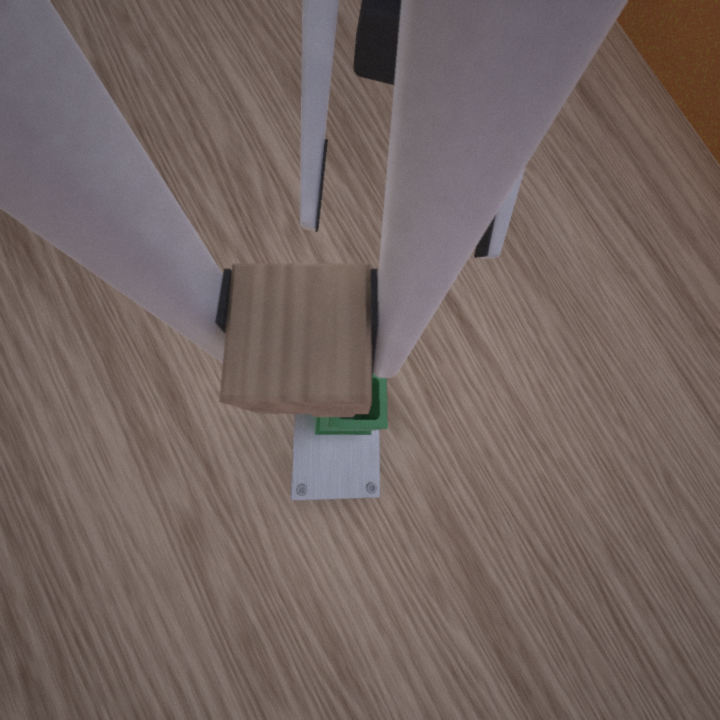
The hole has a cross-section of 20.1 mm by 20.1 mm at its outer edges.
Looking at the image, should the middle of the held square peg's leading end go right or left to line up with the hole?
Right

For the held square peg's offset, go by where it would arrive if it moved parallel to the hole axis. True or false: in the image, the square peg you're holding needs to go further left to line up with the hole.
False
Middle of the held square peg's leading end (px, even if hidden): (334, 395)

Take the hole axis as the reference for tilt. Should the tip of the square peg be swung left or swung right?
It should be swung left.

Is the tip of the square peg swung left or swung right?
It's swung right.
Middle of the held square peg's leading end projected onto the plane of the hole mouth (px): (331, 397)

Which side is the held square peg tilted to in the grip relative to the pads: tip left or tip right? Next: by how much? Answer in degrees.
0.0°
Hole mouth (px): (359, 398)
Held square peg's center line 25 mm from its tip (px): (329, 385)

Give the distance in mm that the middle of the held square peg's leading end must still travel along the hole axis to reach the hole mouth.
Unclear from nearly end-on: about 4 to 21 mm. A look from the side would settle it.

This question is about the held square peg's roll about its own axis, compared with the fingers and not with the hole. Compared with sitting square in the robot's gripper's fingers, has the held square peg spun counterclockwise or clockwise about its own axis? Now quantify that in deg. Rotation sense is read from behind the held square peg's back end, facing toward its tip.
0.0°
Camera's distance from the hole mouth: 16.2 cm
